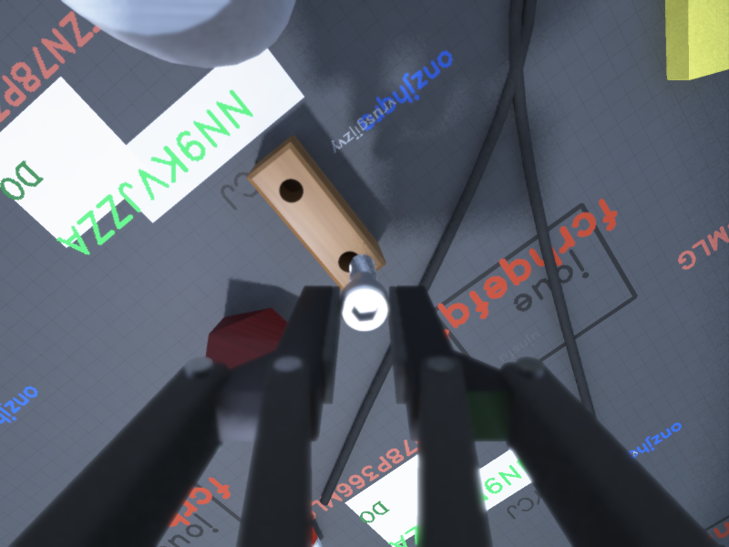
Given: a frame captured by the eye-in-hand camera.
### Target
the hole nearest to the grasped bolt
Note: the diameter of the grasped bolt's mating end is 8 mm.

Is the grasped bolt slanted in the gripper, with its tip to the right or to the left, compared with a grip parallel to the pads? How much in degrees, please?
1° left
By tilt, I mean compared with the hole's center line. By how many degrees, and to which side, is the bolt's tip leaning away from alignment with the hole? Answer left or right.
4 degrees, right
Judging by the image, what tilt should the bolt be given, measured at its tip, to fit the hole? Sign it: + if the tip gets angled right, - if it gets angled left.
-4°
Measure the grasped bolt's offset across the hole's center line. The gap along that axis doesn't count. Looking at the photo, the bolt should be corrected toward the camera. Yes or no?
No
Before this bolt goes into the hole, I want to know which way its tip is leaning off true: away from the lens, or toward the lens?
Away from the lens
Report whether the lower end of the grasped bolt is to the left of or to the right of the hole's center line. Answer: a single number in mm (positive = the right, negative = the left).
4.0
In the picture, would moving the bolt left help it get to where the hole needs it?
Yes
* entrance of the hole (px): (349, 261)
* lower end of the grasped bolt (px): (362, 265)
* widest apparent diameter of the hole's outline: 23 px
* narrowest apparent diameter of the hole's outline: 21 px
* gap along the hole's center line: 33.8 mm
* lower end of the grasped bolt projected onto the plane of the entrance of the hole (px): (354, 234)
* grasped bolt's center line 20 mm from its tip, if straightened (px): (369, 290)
